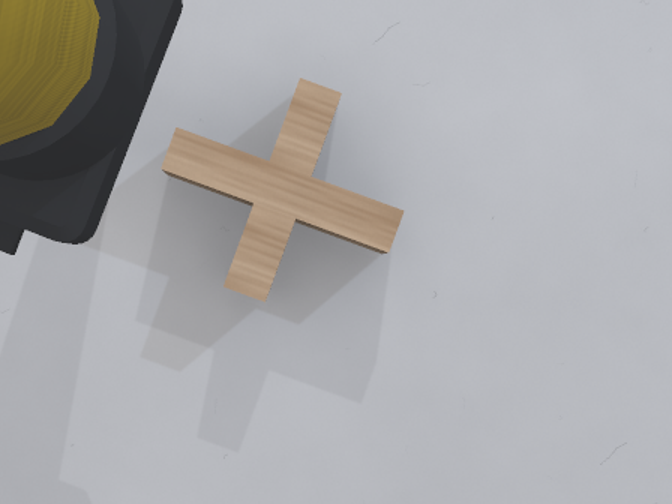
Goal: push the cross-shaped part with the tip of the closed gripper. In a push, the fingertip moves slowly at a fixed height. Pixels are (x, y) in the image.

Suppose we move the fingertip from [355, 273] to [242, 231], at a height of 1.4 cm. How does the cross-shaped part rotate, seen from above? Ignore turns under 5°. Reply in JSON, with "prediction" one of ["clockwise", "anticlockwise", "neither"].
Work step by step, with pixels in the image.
In the image, it goes mostly left.
The center of mass is at [282, 192].
The push's line passes below the center of mass.
Pushing left, below the center of mass, turns it clockwise.
Answer: {"prediction": "clockwise"}
